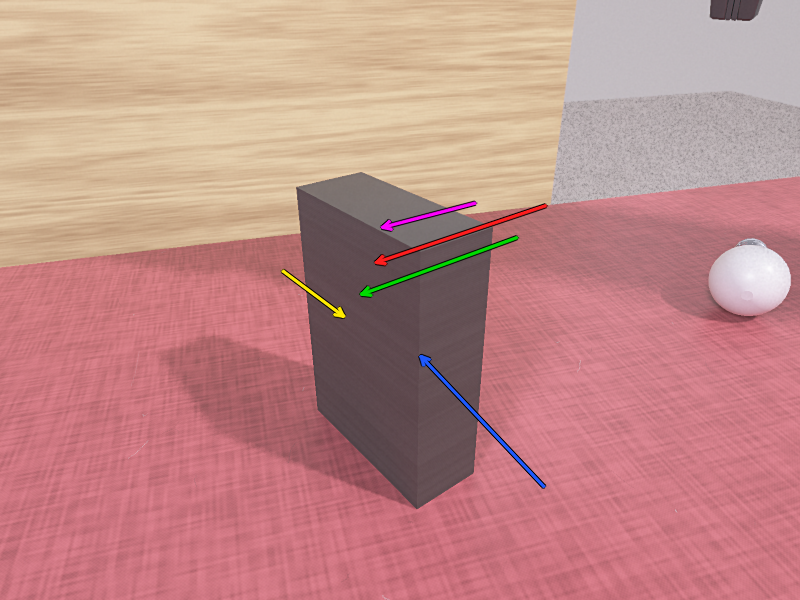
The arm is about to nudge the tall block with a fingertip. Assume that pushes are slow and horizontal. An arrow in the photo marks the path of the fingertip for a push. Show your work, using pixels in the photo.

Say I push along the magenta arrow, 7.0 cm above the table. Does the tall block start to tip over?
Center of mass: [388, 335]
Path: [474, 203] to [382, 227]
The push is 7.0 cm up, and the edge of the base is 1.1 cm past the center of mass.
Tipping takes table friction over about 0.2, and most tables have more.
Answer: Yes
